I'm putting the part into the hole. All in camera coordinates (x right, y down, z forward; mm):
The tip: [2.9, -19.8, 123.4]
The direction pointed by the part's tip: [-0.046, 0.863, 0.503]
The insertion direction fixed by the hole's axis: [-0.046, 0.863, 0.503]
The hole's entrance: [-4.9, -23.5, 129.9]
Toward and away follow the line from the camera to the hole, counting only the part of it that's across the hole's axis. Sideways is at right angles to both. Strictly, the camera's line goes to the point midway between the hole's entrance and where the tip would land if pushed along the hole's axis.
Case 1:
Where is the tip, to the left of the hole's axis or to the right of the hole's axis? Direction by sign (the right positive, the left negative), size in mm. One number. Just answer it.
7.8

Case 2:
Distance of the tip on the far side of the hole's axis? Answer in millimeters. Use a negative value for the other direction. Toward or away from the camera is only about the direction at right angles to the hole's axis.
-7.4

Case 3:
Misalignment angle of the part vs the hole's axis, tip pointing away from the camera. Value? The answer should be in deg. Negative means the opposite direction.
0.0
